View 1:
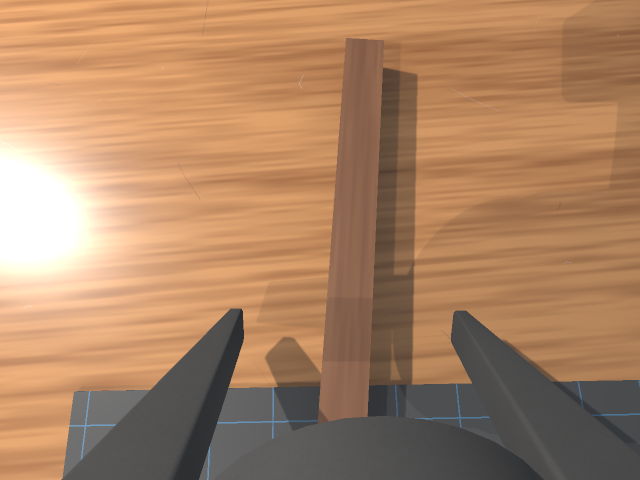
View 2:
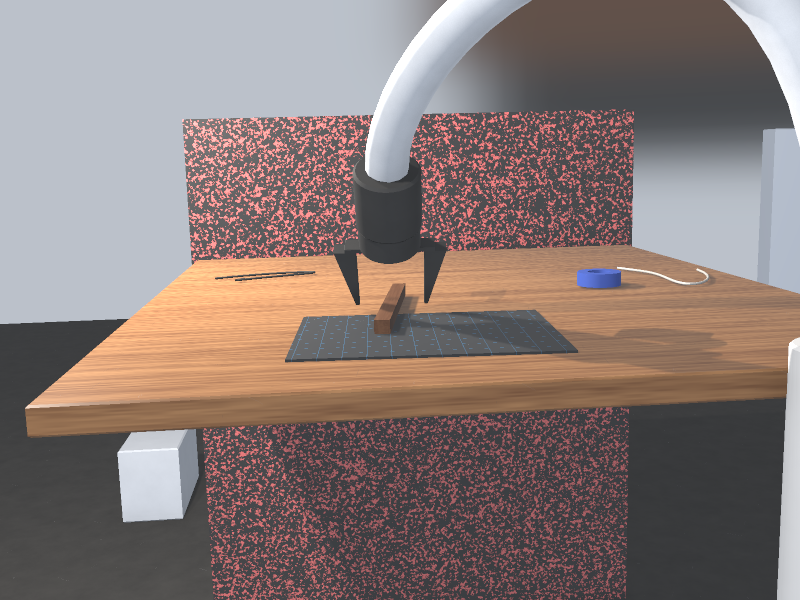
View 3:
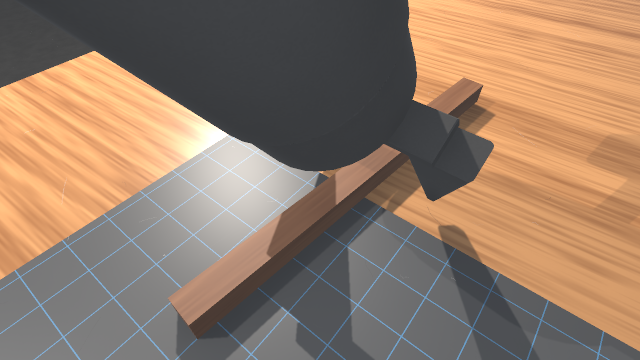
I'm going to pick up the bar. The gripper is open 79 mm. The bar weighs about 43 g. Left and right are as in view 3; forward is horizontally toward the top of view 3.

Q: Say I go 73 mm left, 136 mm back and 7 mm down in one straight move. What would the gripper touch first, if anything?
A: The bar
